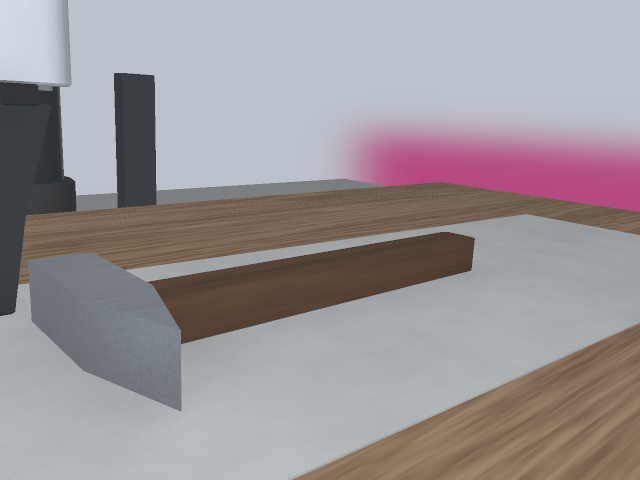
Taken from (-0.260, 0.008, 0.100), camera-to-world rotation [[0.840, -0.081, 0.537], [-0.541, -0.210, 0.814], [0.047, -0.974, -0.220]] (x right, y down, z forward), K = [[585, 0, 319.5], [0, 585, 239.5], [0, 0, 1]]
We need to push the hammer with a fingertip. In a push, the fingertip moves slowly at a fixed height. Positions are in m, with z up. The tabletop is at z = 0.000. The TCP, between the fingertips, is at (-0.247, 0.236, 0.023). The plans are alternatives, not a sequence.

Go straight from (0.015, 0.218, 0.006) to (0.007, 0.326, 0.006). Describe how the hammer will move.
It slides, and turns counterclockwise by about 20° (seen from above).

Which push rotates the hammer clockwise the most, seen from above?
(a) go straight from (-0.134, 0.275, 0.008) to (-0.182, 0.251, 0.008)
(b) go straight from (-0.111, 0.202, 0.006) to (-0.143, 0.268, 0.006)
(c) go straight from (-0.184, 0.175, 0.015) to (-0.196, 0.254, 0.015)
(a)
